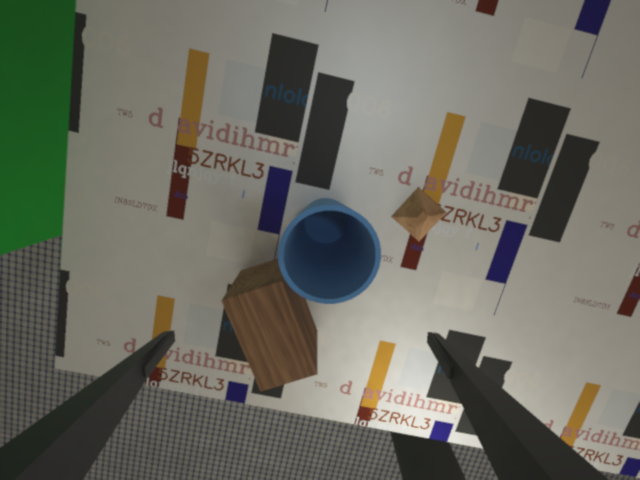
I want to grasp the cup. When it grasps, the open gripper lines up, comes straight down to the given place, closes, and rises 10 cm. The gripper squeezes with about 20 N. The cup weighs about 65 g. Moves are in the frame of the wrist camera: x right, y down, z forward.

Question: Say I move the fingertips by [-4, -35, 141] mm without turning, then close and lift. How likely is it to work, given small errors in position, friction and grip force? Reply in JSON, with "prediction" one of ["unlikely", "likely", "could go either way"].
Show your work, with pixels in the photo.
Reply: Open fingertips: [244, 240] and [366, 241]
Their height above the table: 69 mm
Way in: a finger hits the cup at [376, 255].
Answer: {"prediction": "unlikely"}

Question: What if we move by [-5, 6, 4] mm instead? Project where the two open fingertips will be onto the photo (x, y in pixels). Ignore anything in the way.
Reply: [167, 349] and [411, 350]

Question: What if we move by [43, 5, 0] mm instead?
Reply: [290, 347] and [541, 349]

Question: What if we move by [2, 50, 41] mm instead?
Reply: [212, 415] and [404, 416]

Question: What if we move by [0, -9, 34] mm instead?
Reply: [205, 296] and [406, 297]

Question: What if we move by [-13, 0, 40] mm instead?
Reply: [181, 313] and [374, 314]

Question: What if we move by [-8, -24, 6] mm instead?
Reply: [160, 268] and [400, 270]

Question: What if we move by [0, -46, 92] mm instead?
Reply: [234, 222] and [383, 223]

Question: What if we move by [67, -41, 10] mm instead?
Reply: [354, 224] and [586, 226]
